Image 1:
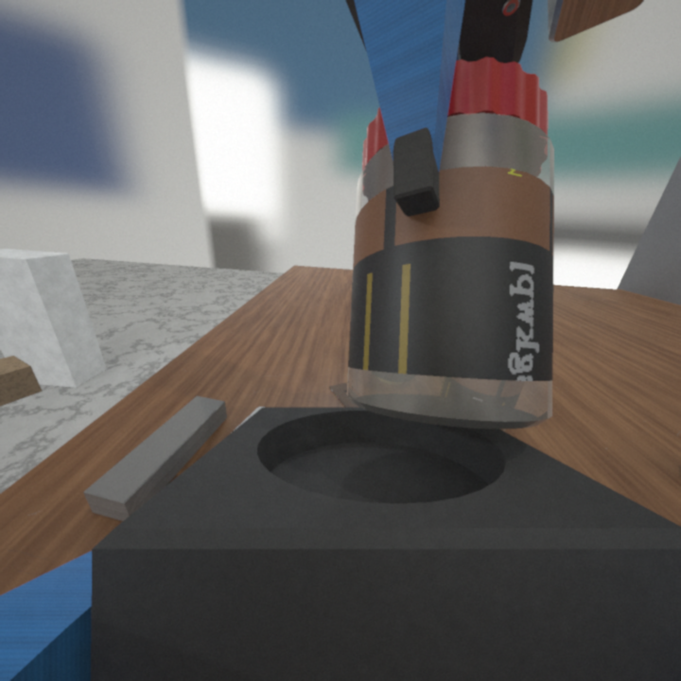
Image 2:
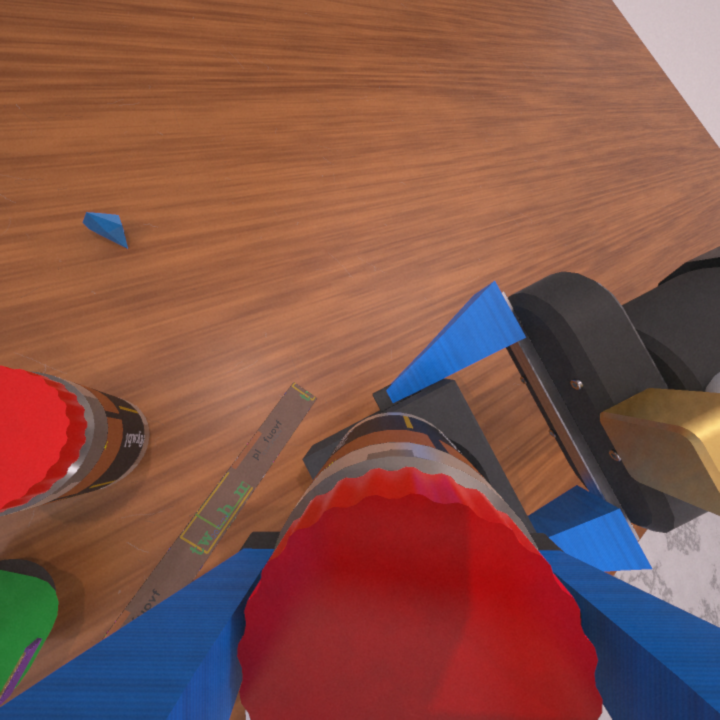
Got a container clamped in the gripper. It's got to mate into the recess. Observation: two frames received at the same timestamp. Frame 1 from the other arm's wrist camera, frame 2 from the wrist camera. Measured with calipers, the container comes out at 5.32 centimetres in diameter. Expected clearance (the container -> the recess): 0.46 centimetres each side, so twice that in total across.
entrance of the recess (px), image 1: (374, 437)
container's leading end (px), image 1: (437, 406)
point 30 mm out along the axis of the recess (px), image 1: (374, 329)
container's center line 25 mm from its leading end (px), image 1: (440, 321)
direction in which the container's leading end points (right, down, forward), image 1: [-0.05, 1.00, -0.05]
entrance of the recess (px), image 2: (421, 504)
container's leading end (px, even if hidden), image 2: (395, 476)
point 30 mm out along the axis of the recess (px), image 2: (437, 547)
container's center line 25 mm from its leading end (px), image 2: (396, 503)
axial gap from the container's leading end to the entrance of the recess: 8 mm
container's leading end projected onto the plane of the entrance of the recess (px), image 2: (393, 469)
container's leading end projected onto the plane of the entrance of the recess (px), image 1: (437, 433)
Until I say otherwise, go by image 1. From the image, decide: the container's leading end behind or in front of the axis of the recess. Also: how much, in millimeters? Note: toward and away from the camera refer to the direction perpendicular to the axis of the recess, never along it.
8 mm behind
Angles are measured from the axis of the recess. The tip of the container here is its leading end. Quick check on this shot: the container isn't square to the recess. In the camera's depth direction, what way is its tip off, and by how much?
Toward the camera, 3°
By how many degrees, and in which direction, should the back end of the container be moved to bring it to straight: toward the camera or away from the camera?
3°, toward the camera
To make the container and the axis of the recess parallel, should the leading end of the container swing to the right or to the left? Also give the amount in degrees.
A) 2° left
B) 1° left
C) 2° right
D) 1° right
C
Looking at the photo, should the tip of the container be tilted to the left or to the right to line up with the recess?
To the right.
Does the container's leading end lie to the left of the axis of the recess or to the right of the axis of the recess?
right
